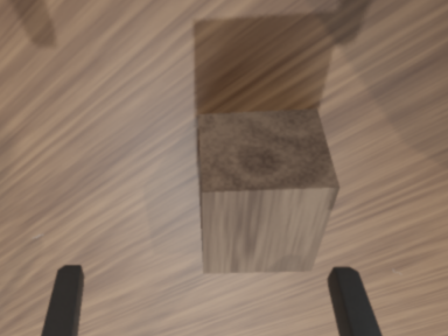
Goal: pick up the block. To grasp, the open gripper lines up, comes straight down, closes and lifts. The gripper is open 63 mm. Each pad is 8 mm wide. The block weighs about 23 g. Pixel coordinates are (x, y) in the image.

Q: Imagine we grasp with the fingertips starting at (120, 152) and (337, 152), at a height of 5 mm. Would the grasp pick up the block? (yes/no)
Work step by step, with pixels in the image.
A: Way in: clear.
The fingers overlap it by 23 mm from their tips.
Width at the pads: 33 mm
Once gripped, the pads press on it about 5° from head-on.
Weight: about 23 g
Center of mass: (256, 196), 9 mm horizontally from the middle of where it's gripped
The pads can hold that.
Answer: yes
